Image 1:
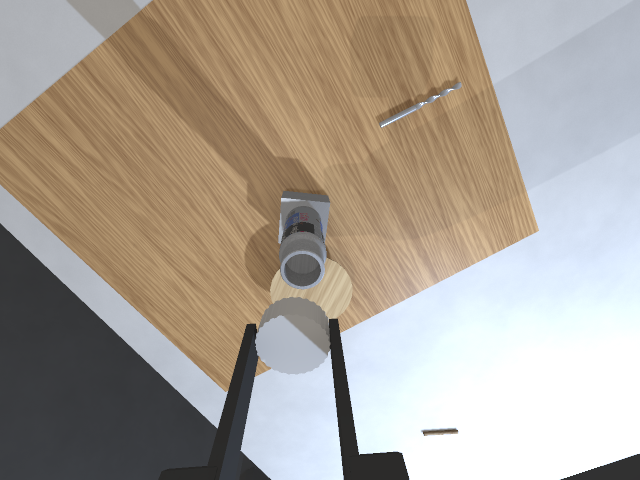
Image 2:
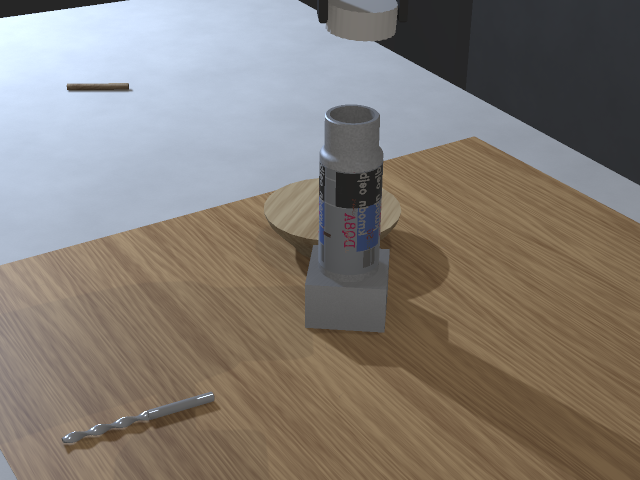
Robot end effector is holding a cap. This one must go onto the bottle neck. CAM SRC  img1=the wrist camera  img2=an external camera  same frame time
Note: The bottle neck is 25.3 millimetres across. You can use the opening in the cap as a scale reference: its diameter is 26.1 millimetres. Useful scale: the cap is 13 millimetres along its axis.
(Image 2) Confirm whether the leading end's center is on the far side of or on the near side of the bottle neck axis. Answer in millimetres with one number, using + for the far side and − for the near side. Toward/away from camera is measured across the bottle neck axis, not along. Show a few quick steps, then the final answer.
Image 2: leading end at (360, 29), bottle neck at (352, 114)
Image 1: leading end at (295, 326), bottle neck at (302, 270)
Let g be the gap along the axis, d the offset away from image 2's camera, and s the offset to the right in image 2
s ≈ 2.5 mm
In image 2 it looks 37.8 mm out along the axis: 0.93 g + 0.38 d = 37.8
In image 1 it looks 25.4 mm out along the axis: 0.48 g + 0.88 d - 0.01 s = 25.4
Solving: g = 37.1 mm, d = 8.6 mm
Answer: 8.6
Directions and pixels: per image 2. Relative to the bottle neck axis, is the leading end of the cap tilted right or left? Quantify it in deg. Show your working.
Leading end at (360, 29)
10 mm back along its center line: (362, 7)
If it were straight, that would be at (361, 7)
The difference has a component of 1.2 px right
At about 2.27 px/mm, that's 1.2 / 2.27 = 0.5 mm
Its rear end leans asin(0.5 / 10) = 3° that way, so its leading end points left
Answer: 3° left
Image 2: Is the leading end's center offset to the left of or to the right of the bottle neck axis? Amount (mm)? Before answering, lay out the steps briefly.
Leading end at (360, 29), bottle neck at (352, 114)
Gap along the axis ≈ 37.3 mm
Pushed straight on, it lands at (358, 107)
Its miss has a component of 5.5 px right
Scale that way ≈ 2.17 px/mm
Offset = 5.5 / 2.17 = 2.5 mm
Answer: 2.5 mm right
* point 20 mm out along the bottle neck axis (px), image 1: (302, 289)
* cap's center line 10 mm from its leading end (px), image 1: (293, 341)
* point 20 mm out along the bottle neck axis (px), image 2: (353, 72)
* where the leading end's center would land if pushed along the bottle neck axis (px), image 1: (297, 283)
